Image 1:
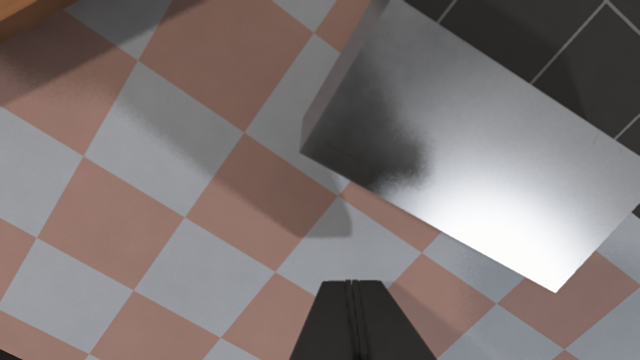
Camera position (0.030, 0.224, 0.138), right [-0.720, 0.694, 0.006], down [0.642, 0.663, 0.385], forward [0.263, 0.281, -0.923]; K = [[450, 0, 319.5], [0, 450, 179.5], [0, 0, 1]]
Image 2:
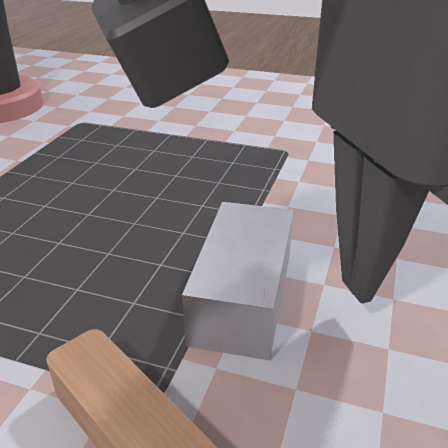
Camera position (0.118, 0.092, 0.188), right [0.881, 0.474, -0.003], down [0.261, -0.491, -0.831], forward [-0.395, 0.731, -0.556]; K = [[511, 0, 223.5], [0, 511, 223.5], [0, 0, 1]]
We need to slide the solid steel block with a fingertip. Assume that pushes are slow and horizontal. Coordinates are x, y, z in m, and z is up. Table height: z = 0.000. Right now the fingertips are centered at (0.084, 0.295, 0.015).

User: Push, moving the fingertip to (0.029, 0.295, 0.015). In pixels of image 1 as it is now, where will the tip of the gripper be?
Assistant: (488, 177)

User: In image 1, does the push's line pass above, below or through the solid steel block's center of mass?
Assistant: Below it

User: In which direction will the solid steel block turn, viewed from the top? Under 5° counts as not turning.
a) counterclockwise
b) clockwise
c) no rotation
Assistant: a

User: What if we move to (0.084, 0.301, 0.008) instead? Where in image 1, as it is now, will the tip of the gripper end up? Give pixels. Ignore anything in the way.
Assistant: (360, 282)

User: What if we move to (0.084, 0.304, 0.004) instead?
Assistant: (365, 281)
